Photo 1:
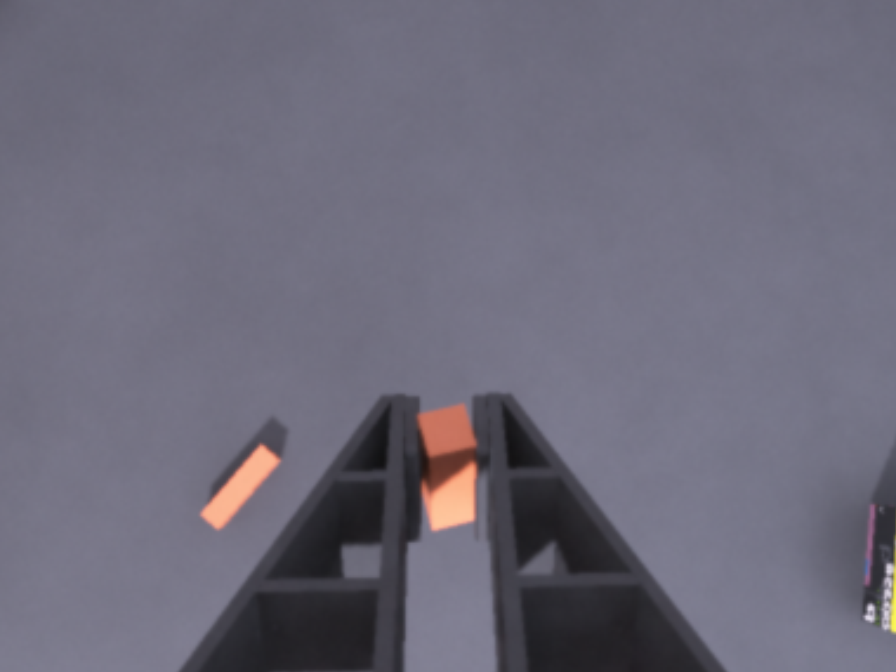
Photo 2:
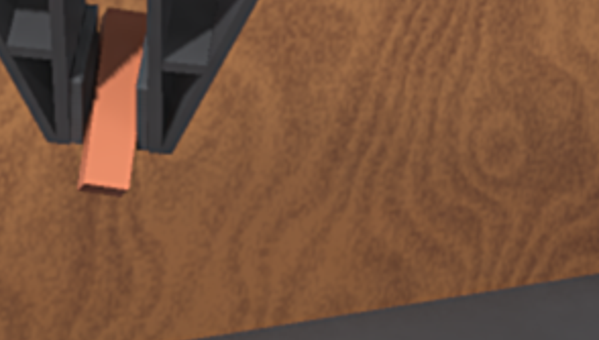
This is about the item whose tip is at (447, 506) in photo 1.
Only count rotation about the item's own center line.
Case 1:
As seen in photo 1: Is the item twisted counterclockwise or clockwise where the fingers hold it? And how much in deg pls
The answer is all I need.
14 degrees counterclockwise

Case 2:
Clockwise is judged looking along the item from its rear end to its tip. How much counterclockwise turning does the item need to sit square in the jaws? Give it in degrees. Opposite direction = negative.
-14

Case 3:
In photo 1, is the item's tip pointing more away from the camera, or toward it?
away
